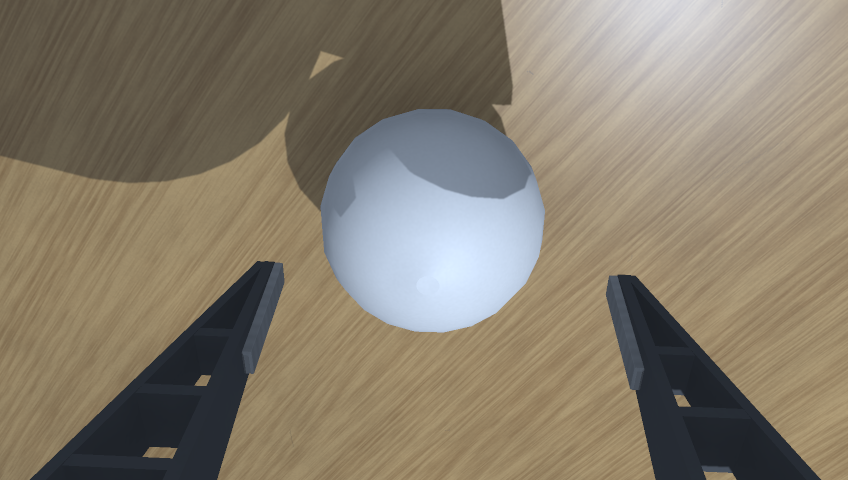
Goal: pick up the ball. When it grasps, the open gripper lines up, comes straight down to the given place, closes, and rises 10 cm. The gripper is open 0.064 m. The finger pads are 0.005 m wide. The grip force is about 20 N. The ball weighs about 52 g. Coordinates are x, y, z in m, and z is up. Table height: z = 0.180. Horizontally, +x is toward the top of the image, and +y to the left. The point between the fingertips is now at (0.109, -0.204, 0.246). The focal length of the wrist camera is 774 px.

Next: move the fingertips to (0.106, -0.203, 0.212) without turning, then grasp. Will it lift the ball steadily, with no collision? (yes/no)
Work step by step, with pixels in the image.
Open fingertips: (306, 199) and (576, 208)
Their height above the table: 0.032 m
Way in: clear.
The fingers overlap it by 0.022 m from their tips.
Width at the pads: 0.051 m
Once gripped, the pads press on it about 20° from head-on.
Weight: about 52 g
Center of mass: (432, 220), 0.008 m horizontally from the middle of where it's gripped
The pads can hold that.
Answer: yes

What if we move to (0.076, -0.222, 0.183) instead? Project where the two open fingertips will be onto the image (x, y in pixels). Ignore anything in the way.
(400, 242) and (622, 250)

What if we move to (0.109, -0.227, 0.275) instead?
(388, 372) and (775, 388)
